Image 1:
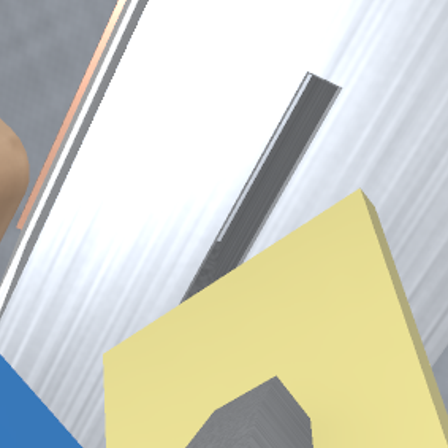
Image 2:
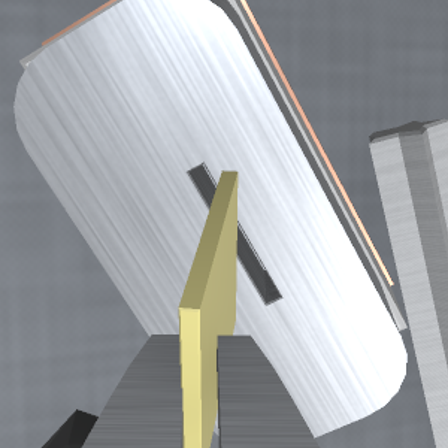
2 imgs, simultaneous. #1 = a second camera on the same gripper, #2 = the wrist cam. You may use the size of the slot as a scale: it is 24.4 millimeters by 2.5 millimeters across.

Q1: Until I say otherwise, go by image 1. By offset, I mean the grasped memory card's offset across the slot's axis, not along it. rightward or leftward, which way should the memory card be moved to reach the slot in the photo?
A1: rightward

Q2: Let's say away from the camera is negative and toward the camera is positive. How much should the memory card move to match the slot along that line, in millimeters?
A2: +1.7 mm

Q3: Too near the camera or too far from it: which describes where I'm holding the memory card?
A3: Too far from it.

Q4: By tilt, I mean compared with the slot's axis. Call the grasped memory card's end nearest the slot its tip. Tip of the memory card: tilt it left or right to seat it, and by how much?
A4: Right by 10.2°

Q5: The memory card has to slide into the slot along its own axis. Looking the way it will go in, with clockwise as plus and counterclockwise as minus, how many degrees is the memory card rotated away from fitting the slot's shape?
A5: +29.8°
